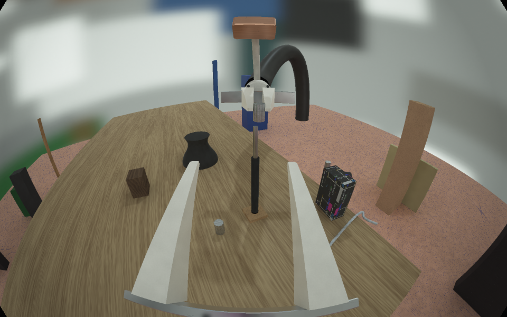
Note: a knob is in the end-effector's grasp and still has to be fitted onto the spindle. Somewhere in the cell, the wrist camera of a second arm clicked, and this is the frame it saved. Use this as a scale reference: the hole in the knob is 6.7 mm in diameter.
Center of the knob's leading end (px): [259, 120]
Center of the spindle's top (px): [255, 126]
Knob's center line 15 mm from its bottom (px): [259, 109]
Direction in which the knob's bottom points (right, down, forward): [0.00, 0.88, 0.47]
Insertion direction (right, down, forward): [0.00, 0.88, 0.47]
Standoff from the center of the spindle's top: 8.2 mm
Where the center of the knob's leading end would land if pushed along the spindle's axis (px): [258, 126]
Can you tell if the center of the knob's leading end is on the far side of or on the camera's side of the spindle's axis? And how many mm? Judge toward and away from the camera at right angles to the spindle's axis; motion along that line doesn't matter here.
Unclear from this view: somewhere between 7.0 mm to the camera's side and 11.0 mm to the far side. A closer look or another angle would help.
